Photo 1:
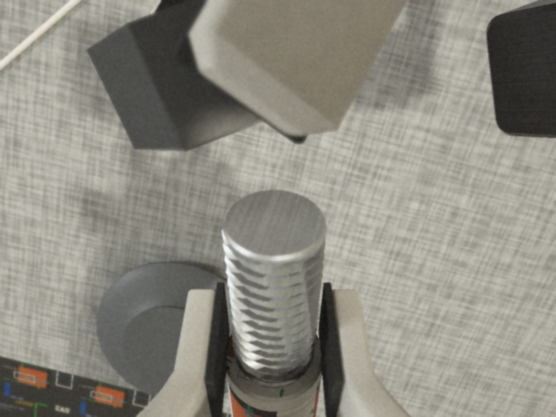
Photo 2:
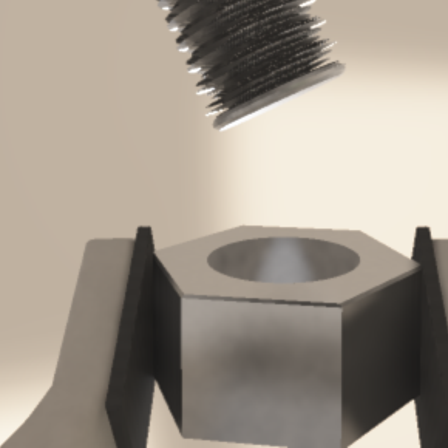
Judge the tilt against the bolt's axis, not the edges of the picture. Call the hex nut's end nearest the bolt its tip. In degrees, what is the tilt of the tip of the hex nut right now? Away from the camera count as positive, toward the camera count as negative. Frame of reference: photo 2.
-9.3°
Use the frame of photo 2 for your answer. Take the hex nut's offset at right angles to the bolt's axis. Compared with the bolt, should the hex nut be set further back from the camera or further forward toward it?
Further forward
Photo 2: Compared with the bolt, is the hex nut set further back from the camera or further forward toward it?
Further back
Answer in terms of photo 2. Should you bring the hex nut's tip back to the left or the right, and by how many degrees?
The left, 24.2°
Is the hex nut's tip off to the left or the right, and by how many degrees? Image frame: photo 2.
The right, 24.2°
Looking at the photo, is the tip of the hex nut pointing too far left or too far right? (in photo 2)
It's pointing too far right.
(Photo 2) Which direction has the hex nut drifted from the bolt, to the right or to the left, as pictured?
It has drifted to the left.
